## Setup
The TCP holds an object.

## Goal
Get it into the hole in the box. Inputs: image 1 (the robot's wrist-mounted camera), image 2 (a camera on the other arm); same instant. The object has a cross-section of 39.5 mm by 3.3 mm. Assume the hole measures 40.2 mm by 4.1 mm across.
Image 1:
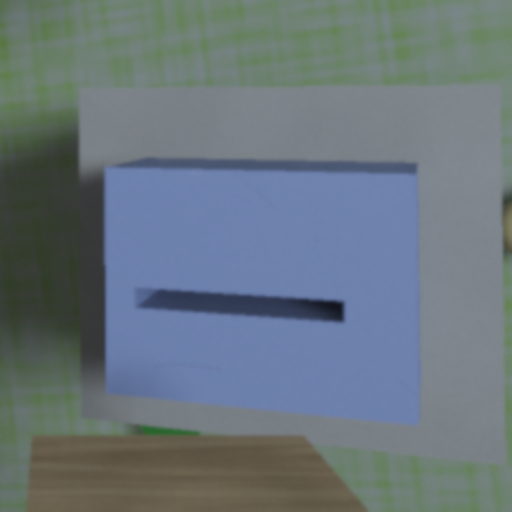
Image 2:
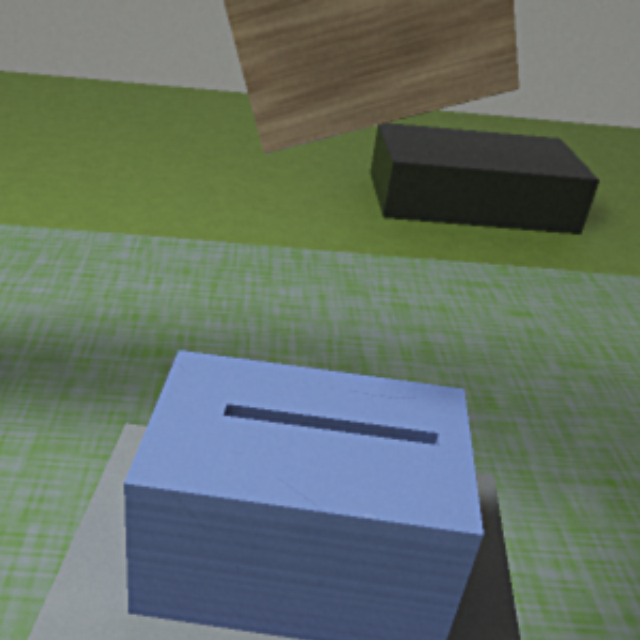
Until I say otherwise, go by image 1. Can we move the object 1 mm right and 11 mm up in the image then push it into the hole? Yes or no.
No. Tilt the object's back end 20 deg left and 3 deg down in the image, pivoting on its tip. Then make that move, and guide it straight in.
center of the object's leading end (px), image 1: (167, 446)
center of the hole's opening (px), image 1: (235, 304)
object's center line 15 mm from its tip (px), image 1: (180, 480)
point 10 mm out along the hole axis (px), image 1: (226, 315)
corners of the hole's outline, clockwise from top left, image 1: (134, 287), (344, 300), (344, 323), (134, 308)
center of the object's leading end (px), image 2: (386, 119)
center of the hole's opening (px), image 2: (331, 424)
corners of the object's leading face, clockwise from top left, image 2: (266, 147), (516, 82), (519, 89), (264, 154)
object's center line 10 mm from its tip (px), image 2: (374, 50)
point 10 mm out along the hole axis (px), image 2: (339, 377)
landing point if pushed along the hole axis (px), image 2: (339, 395)
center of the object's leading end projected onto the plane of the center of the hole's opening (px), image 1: (231, 359)
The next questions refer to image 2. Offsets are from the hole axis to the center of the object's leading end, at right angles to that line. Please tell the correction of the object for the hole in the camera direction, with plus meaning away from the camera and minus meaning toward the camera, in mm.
-11 mm
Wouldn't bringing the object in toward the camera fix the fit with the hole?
Yes
